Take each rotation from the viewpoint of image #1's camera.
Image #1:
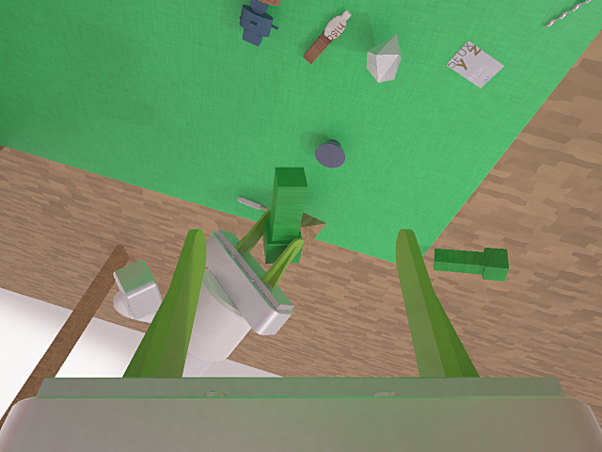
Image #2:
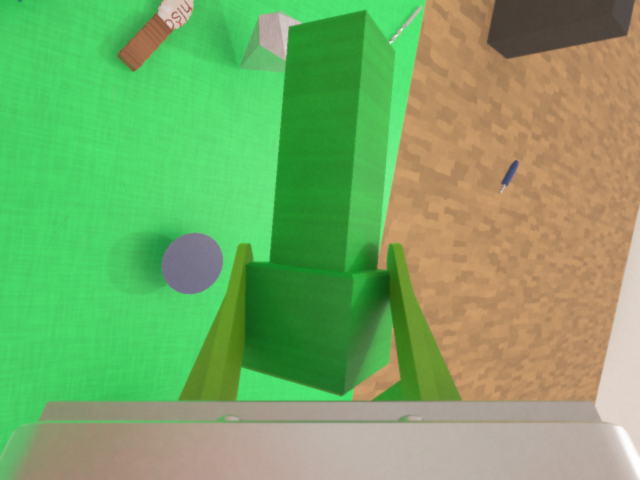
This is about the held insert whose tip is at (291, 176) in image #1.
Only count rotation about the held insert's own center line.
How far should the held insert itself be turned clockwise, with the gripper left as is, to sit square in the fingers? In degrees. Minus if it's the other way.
-28.7
